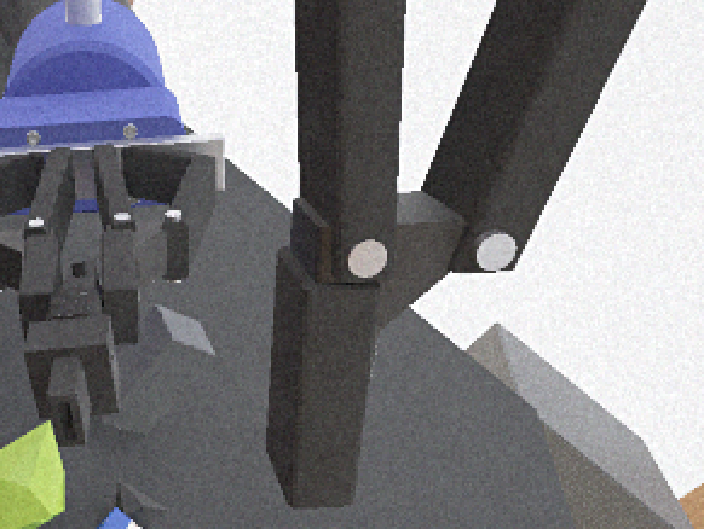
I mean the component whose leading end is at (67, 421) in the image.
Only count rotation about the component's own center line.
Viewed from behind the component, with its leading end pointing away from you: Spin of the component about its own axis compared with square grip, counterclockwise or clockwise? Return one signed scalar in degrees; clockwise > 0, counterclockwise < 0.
5

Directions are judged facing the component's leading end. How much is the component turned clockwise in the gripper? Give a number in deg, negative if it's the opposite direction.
-5
